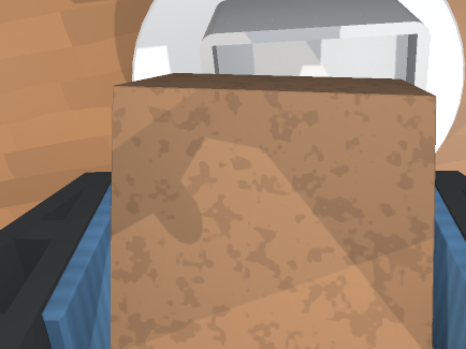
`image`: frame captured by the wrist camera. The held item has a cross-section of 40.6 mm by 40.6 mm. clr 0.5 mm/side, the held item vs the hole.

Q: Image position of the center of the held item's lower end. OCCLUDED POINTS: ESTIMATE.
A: (281, 188)

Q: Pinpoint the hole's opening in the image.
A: (316, 128)

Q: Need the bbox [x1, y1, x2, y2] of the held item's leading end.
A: [171, 72, 400, 313]

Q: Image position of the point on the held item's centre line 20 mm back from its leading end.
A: (267, 240)

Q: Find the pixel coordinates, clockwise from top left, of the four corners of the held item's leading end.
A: (175, 72), (400, 78), (396, 313), (171, 290)

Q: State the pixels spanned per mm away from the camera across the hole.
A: 3.9

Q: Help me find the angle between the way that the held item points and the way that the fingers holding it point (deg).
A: 22°

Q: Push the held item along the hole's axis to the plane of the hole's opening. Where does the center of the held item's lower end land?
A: (279, 132)

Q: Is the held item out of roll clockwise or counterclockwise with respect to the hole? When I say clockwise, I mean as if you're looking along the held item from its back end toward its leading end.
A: clockwise

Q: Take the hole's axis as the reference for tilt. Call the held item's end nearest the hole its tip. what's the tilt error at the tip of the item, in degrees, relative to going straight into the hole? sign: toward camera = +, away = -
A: -21°

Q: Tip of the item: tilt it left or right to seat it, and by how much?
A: Left by 5°

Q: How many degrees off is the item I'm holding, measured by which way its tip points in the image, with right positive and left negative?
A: 5°

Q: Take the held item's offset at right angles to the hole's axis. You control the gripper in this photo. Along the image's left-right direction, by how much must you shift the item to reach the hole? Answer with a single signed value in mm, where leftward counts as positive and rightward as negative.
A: -8 mm
